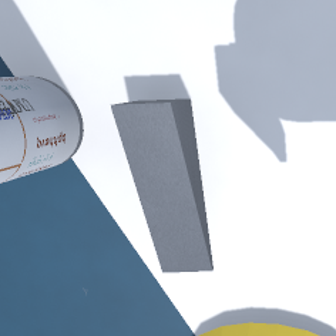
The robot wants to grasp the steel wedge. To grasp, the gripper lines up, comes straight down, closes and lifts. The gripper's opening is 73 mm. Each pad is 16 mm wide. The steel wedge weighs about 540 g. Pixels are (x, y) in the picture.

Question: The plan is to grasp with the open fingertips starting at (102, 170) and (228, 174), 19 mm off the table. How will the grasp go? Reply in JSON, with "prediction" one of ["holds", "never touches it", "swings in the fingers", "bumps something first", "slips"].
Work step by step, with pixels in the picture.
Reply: Way in: clear.
The fingers overlap it by 8 mm from their tips.
Width at the pads: 32 mm
Once gripped, the pads press on it head-on.
Weight: about 540 g
Center of mass: (166, 167), 2 mm horizontally from the middle of where it's gripped
The pads can hold that.
Answer: {"prediction": "holds"}
